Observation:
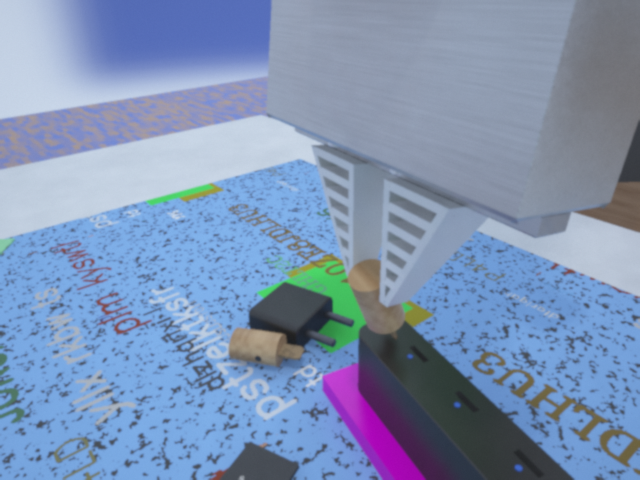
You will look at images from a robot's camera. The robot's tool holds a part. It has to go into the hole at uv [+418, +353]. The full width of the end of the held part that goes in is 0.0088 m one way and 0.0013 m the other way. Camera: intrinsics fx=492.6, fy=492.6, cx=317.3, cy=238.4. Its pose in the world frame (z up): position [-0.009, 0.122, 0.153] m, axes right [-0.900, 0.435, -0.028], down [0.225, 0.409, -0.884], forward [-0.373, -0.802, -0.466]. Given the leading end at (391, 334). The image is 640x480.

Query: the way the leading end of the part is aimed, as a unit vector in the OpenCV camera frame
[0.33, 0.72, 0.61]
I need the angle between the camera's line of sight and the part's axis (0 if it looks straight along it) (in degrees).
39
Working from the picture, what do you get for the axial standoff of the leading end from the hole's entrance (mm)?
1.6
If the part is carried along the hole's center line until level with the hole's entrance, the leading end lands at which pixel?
(391, 337)
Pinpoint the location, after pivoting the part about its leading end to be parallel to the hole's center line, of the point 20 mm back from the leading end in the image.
(393, 293)
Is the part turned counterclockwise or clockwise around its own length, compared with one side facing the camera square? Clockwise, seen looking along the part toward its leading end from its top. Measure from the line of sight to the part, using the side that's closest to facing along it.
Counterclockwise
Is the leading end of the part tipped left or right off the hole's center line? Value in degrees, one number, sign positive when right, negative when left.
15
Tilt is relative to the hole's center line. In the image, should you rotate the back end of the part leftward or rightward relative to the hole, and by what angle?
Rightward, 15°
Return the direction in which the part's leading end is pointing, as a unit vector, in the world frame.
[-0.36, -0.05, -0.93]
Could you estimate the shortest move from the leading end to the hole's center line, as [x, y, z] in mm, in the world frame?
[-3.7, 13.5, 0.0]
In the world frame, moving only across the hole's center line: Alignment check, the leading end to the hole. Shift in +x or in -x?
-x
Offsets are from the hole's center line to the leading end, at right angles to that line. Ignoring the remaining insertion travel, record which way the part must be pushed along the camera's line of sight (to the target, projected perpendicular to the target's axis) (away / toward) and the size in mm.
Toward, 8.5 mm
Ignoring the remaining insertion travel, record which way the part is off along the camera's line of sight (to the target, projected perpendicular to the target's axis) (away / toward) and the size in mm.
Away, 8.5 mm
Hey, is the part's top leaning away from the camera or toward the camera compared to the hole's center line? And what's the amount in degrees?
15 deg toward
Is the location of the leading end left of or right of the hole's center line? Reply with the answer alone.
Left
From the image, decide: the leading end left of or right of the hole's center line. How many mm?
11.1 mm left
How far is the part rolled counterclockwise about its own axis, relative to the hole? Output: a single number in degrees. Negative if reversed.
-3
